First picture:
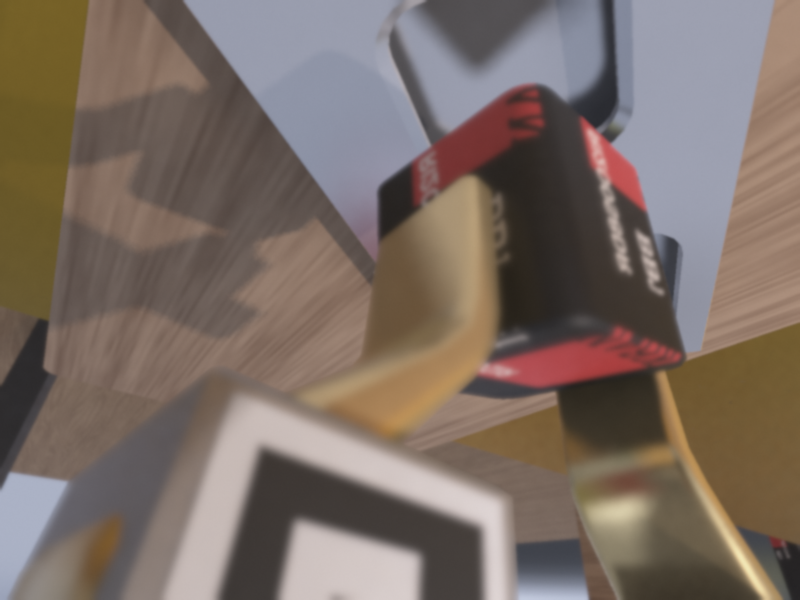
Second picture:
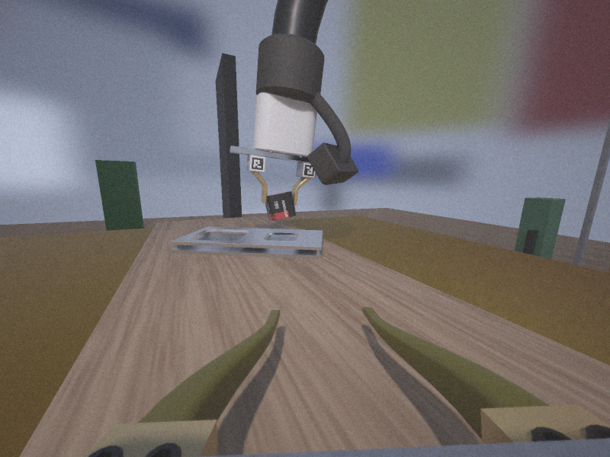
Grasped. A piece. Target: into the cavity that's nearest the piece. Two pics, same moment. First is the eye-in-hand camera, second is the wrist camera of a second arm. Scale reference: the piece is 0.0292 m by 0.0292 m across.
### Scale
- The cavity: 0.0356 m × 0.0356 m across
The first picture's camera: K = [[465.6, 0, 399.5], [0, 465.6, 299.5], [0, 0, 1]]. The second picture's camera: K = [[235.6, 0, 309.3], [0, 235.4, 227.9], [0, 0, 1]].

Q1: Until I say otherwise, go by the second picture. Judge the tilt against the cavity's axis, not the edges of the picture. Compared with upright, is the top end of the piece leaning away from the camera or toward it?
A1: away
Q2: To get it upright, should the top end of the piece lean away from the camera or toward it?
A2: toward
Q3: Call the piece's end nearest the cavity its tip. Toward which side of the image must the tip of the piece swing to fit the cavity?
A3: Left
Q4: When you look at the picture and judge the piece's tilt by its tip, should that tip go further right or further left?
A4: The tip should go further left.
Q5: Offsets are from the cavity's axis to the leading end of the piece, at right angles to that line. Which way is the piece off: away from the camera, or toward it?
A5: away
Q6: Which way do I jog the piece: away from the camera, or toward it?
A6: toward
